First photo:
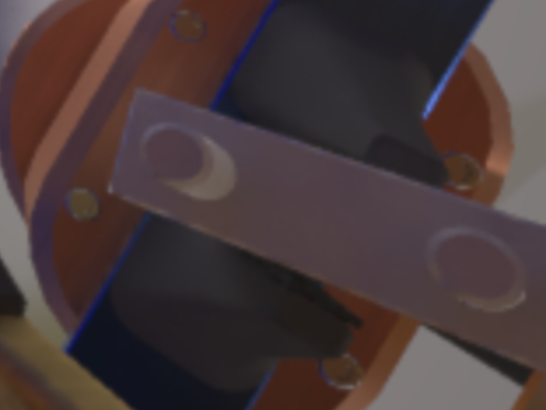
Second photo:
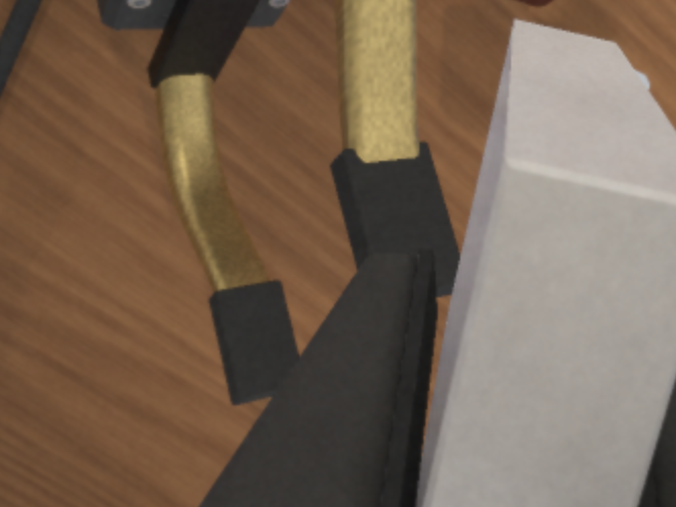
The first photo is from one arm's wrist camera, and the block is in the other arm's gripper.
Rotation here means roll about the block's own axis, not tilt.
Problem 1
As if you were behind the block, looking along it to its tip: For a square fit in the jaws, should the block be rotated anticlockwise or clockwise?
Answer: Anticlockwise

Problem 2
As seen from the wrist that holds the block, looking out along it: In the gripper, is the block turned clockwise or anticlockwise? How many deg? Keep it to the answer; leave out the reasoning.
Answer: 13 deg clockwise

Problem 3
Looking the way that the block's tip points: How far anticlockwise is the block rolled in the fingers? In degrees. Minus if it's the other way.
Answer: -13

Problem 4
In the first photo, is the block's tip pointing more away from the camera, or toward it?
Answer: Toward
